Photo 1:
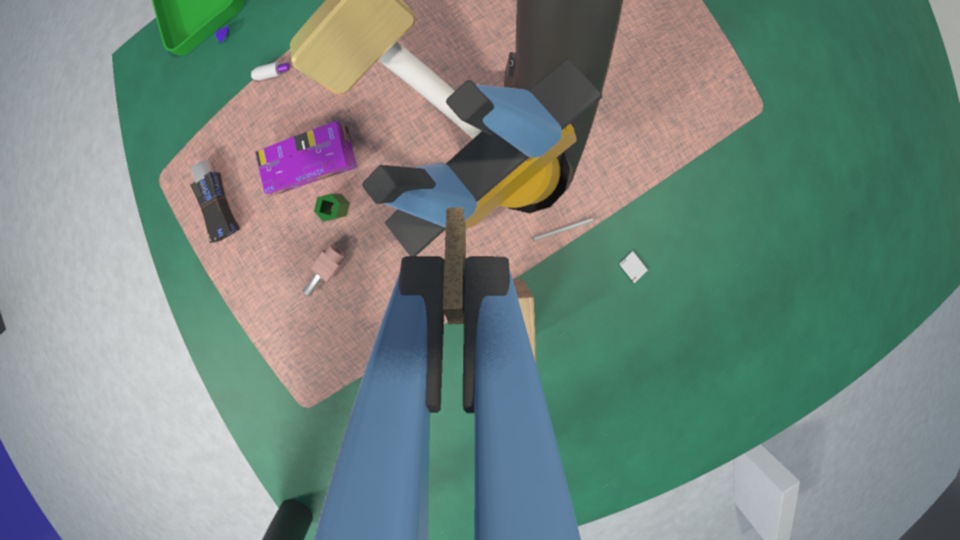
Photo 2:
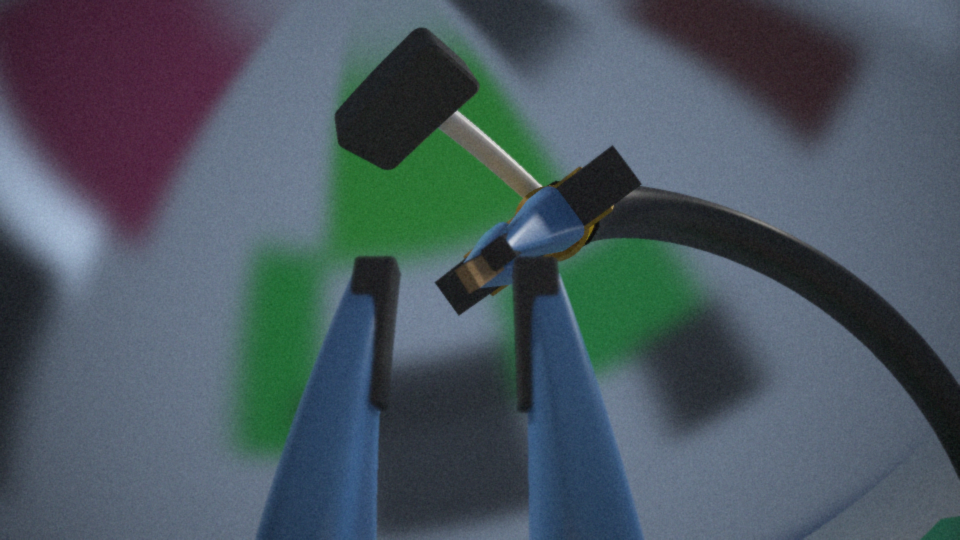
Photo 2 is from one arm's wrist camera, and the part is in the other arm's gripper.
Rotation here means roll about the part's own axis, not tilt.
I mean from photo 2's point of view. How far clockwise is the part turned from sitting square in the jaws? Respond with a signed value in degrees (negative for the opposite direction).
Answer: +4
